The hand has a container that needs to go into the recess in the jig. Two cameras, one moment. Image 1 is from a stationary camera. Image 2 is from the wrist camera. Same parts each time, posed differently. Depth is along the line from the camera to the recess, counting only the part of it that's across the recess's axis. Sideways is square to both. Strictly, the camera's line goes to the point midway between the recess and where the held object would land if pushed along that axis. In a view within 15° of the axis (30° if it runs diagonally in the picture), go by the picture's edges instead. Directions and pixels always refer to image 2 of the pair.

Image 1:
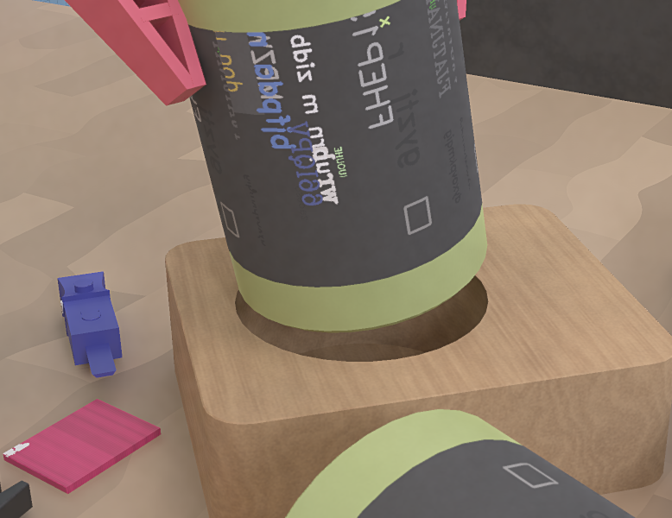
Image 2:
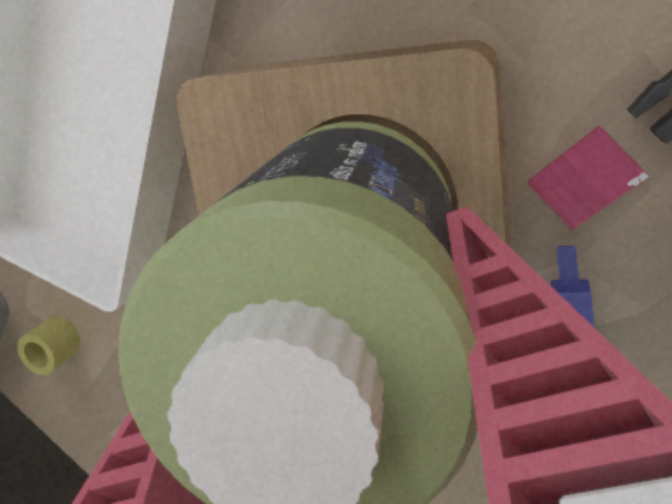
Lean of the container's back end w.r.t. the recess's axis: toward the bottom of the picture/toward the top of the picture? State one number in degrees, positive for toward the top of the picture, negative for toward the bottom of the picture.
+5
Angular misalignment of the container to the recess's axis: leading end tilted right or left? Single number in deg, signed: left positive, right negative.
+9
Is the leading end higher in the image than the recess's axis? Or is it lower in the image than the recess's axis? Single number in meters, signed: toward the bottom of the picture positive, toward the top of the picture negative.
+0.0002
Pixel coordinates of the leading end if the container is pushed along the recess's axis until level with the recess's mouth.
(362, 205)
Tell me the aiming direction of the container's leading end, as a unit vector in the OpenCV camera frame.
[0.16, -0.21, 0.96]
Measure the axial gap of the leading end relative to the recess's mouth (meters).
0.0096

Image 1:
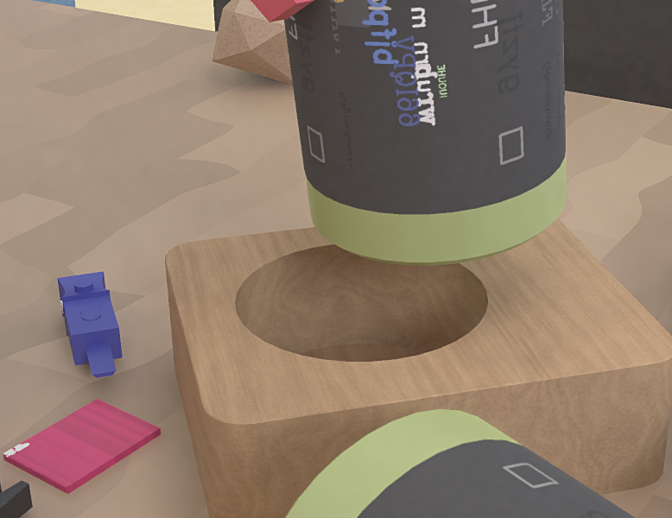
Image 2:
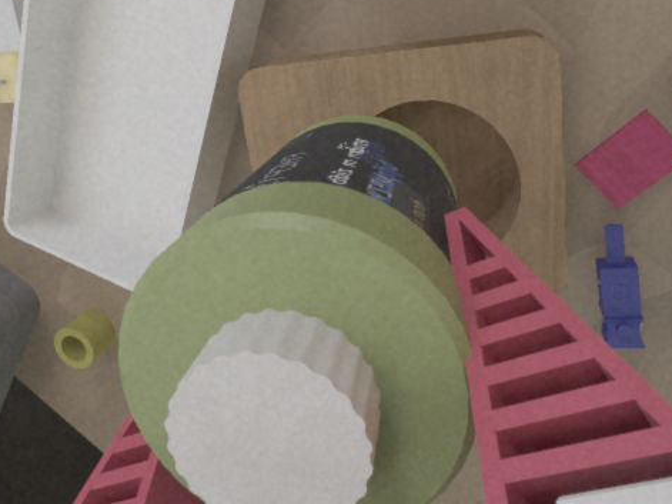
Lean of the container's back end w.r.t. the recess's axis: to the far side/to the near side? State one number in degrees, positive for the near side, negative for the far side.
+4
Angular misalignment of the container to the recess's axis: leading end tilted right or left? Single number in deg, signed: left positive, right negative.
+4
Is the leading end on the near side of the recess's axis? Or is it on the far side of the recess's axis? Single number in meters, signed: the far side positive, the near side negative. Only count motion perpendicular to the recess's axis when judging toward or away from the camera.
+0.0078
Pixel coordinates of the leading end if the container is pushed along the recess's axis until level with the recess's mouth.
(373, 185)
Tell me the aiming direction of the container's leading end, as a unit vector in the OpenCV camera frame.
[0.18, -0.25, 0.95]
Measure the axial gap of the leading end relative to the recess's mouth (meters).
0.0241

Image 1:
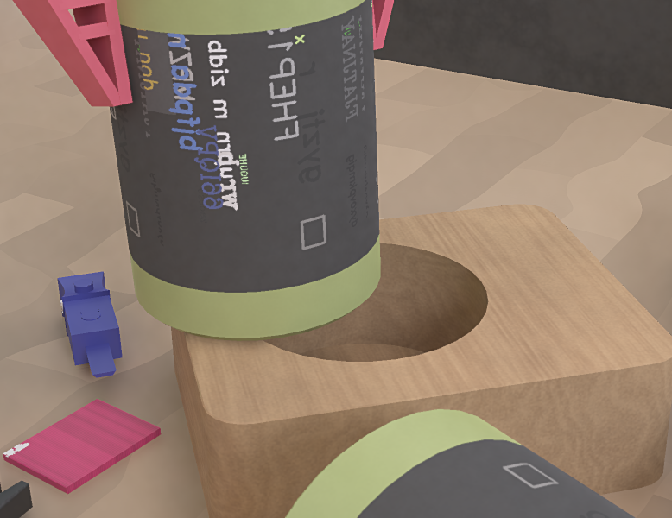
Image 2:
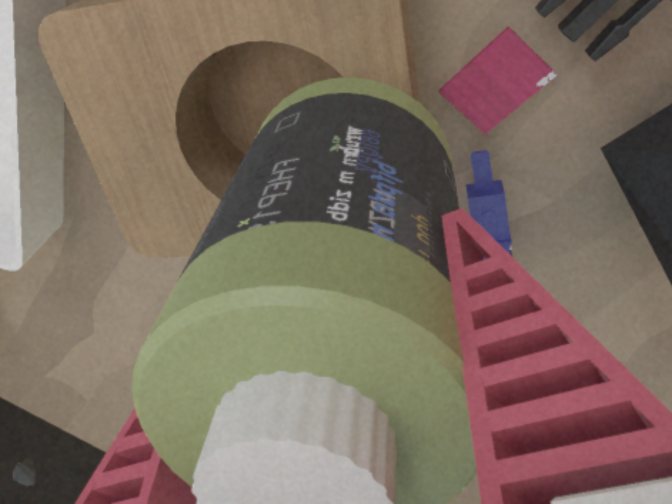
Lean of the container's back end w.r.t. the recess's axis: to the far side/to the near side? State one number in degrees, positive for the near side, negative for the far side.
+1
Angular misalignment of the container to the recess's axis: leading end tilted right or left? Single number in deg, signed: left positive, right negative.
+1
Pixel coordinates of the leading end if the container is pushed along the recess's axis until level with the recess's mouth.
(351, 167)
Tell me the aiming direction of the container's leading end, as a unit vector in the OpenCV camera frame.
[0.12, -0.47, 0.87]
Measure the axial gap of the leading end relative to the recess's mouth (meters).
0.0011

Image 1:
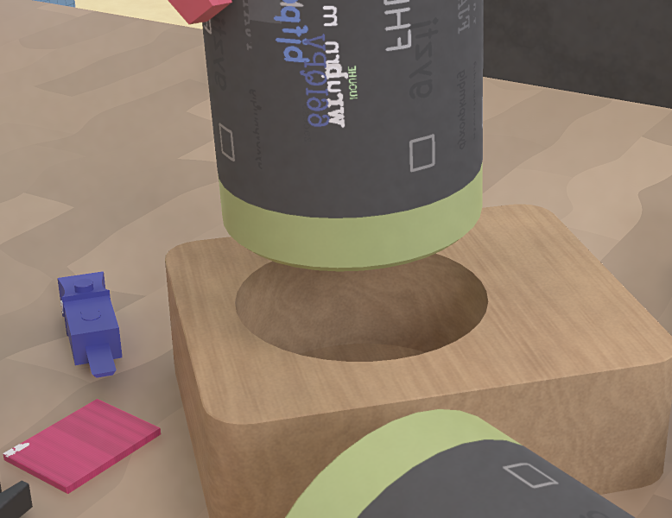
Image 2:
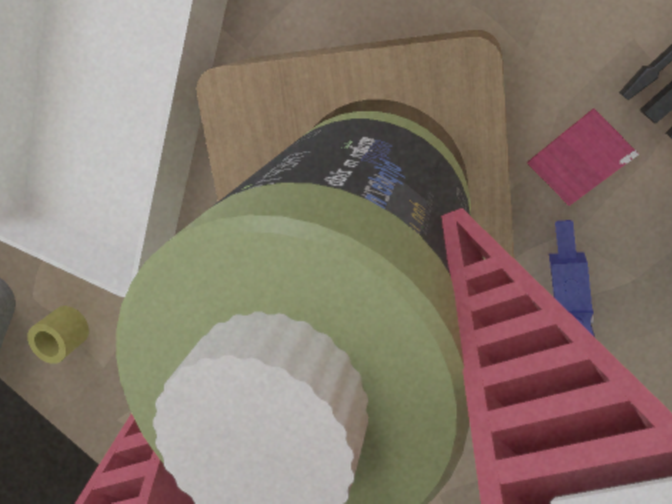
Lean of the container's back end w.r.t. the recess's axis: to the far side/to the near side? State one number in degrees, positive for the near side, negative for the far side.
+2
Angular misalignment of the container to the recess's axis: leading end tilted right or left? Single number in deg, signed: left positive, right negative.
+1
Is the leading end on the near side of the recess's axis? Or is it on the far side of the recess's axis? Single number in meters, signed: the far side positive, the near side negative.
-0.0023
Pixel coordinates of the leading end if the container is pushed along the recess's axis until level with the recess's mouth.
(384, 182)
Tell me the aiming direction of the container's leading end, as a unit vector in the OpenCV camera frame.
[0.24, -0.26, 0.93]
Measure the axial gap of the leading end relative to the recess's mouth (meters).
0.0240

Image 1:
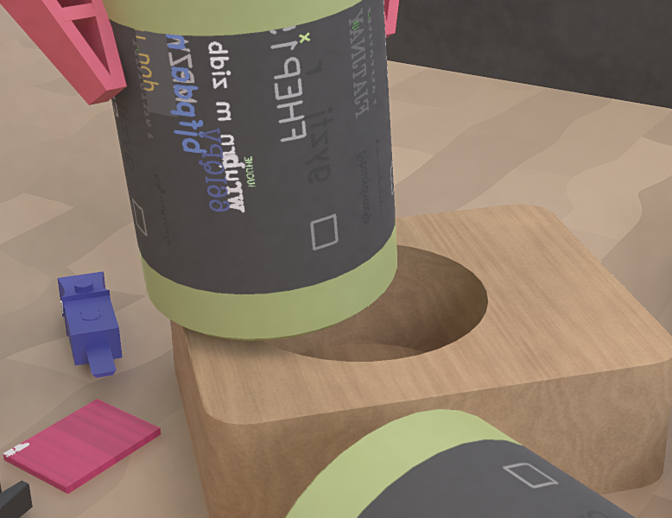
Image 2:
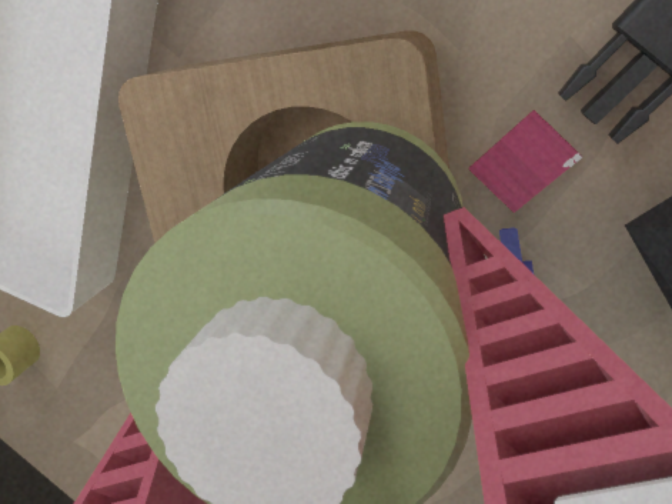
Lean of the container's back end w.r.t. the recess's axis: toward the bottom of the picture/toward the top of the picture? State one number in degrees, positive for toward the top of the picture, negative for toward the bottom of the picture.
+5
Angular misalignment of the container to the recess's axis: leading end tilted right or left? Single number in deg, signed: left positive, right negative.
+3
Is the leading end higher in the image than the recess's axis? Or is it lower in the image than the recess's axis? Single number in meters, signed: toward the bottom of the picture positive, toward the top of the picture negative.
+0.0020
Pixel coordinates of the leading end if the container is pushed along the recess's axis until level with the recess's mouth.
(369, 208)
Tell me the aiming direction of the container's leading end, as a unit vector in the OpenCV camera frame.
[0.22, -0.20, 0.96]
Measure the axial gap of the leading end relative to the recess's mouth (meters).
0.0070
